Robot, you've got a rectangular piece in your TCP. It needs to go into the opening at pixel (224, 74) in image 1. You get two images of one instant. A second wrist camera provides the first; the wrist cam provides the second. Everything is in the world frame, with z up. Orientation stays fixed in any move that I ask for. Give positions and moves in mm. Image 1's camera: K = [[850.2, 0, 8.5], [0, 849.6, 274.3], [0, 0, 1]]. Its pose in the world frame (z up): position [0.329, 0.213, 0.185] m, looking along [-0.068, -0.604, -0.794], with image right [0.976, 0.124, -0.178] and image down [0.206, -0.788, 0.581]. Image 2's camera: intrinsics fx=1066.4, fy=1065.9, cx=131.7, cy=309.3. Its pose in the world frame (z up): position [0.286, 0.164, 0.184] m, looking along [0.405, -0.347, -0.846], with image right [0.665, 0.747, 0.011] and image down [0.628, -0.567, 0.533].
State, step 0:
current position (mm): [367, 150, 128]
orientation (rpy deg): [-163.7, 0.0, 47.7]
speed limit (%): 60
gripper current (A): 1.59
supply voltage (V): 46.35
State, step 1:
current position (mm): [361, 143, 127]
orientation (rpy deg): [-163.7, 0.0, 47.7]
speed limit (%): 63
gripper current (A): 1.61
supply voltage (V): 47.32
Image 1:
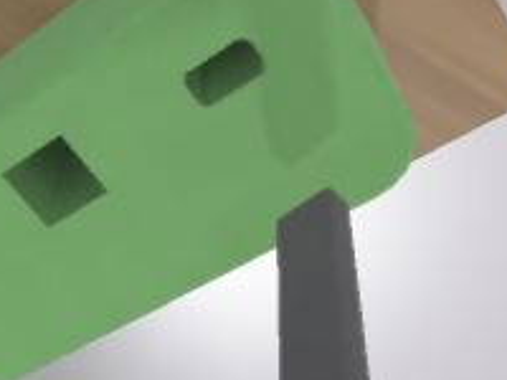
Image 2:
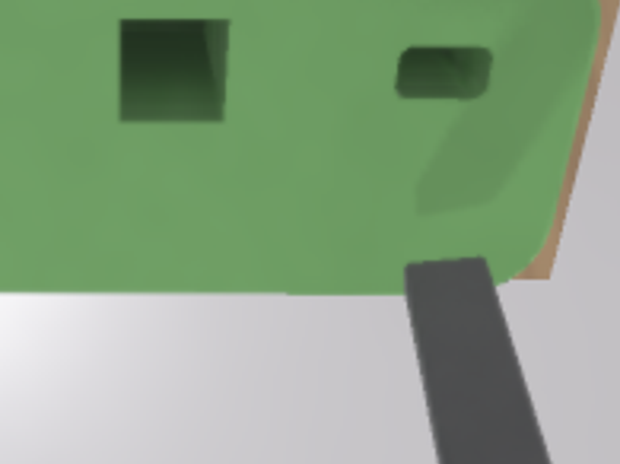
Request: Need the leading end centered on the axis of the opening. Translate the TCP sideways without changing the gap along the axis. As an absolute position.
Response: [344, 157, 127]
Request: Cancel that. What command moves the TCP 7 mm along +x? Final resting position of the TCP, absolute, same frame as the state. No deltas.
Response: [368, 143, 127]
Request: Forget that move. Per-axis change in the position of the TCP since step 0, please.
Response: [-6, -7, -1]
